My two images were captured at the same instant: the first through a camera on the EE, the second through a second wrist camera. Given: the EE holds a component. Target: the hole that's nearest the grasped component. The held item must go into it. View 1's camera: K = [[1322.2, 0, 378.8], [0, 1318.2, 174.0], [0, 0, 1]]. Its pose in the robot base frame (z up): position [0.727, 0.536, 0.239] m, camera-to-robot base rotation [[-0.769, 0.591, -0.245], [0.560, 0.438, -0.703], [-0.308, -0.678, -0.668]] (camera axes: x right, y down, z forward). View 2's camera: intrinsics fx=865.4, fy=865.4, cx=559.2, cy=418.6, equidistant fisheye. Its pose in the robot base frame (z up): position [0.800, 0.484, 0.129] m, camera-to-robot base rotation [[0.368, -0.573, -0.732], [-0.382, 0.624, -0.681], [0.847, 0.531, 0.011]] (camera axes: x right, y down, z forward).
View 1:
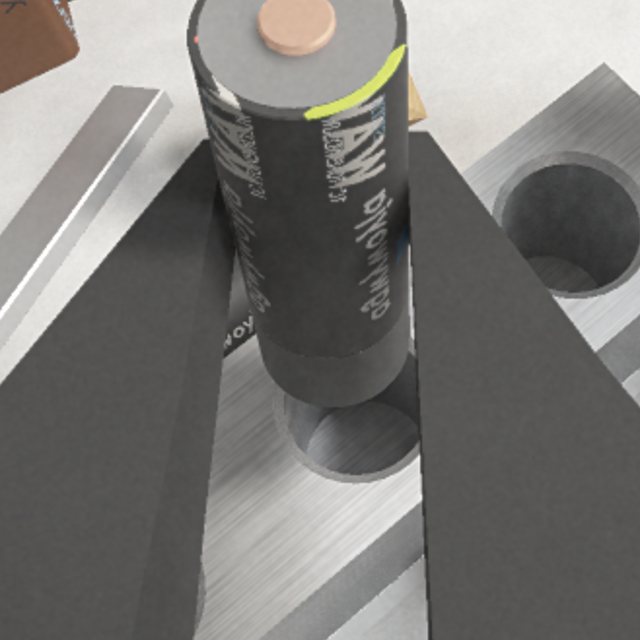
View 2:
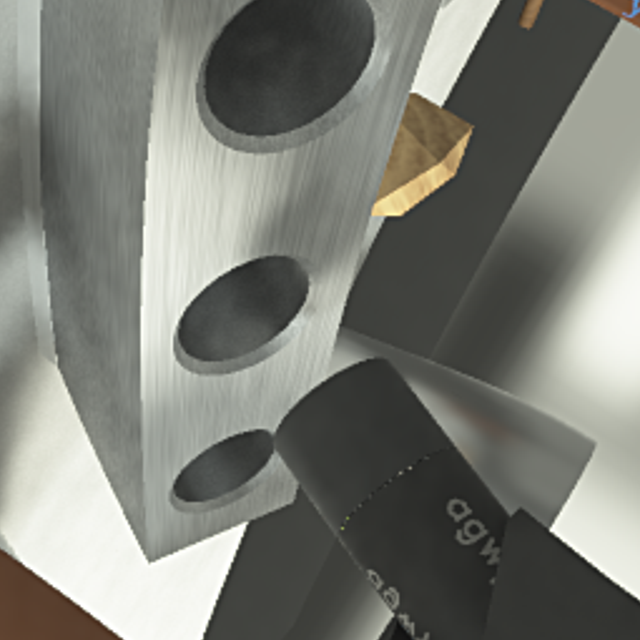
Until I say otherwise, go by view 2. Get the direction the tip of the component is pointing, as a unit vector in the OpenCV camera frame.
[-0.62, -0.76, 0.17]

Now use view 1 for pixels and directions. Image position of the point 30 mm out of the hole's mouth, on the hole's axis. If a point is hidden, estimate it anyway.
[346, 339]

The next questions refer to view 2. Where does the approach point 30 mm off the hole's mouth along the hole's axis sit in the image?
[346, 473]

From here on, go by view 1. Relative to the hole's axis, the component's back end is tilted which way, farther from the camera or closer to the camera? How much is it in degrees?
farther, 7.3°

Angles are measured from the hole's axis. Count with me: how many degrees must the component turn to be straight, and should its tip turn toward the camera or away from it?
7.3 degrees, away from the camera.

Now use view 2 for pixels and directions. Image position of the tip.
[332, 404]

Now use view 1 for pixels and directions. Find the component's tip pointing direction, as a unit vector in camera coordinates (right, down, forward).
[0.02, 0.53, 0.85]

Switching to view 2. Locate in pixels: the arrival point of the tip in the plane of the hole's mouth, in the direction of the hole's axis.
[273, 313]

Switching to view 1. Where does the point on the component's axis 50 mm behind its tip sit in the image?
[310, 142]

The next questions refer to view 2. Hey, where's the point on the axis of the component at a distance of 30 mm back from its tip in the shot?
[457, 571]

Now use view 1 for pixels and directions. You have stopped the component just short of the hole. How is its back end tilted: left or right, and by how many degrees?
Right, 1.6°

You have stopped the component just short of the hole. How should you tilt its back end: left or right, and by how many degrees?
Left, 1.6°

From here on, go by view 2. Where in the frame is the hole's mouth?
[249, 317]

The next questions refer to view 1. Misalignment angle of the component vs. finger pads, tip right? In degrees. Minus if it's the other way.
-0.4

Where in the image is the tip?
[334, 338]

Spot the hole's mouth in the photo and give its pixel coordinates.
[356, 398]

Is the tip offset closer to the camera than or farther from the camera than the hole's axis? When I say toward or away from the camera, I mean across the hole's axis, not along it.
farther

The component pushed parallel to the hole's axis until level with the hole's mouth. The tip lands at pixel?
[342, 374]

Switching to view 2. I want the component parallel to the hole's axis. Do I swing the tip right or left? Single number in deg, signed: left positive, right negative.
-2.8

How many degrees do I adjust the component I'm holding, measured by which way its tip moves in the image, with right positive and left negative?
2.8°
